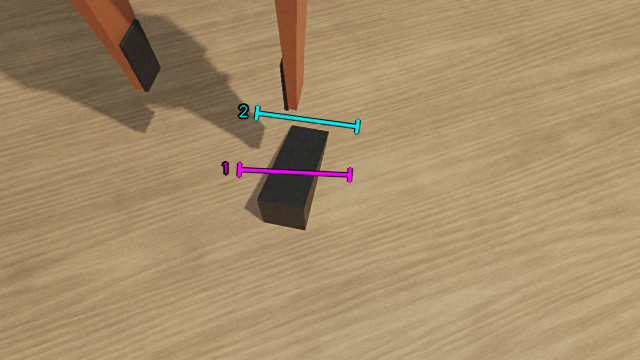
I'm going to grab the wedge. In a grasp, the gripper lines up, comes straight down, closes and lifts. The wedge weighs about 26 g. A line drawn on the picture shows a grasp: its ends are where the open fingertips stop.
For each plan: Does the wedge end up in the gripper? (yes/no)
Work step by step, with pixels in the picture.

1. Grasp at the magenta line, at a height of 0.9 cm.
Open fingertips: (239, 169) and (349, 174)
Way in: clear.
The fingers overlap it by 1.3 cm from their tips.
Width at the pads: 2.6 cm
Once gripped, the pads press on it head-on.
Weight: about 26 g
Center of mass: (293, 180), 0.6 cm horizontally from the middle of where it's gripped
The pads can hold that.
Answer: yes
